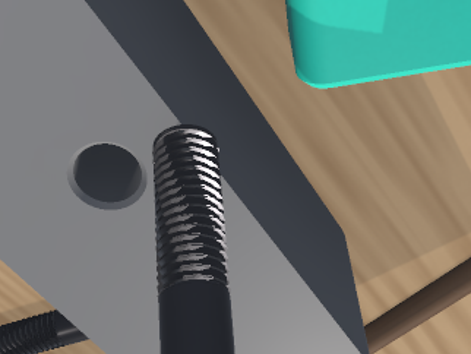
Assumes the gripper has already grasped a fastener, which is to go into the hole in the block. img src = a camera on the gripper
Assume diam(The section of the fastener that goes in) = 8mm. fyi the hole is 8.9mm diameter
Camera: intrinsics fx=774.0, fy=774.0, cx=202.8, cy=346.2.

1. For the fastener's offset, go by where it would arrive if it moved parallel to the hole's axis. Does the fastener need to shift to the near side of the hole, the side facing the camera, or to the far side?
far
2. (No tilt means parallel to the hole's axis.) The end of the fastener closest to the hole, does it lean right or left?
It leans left.
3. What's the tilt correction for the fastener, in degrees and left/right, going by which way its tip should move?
6° right
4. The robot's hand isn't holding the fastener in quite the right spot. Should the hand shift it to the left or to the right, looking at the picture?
It should shift it to the left.
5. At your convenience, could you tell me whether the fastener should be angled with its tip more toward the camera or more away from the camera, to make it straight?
Away
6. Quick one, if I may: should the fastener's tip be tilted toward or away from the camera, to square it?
Away
